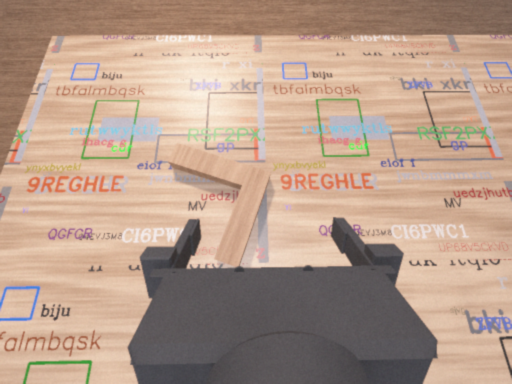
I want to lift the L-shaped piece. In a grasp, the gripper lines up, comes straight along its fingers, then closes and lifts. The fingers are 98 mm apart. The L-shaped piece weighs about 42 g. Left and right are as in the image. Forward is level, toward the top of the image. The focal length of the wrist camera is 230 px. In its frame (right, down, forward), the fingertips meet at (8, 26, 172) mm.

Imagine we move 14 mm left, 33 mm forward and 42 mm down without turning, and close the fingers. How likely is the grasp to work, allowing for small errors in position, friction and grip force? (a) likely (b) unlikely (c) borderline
c
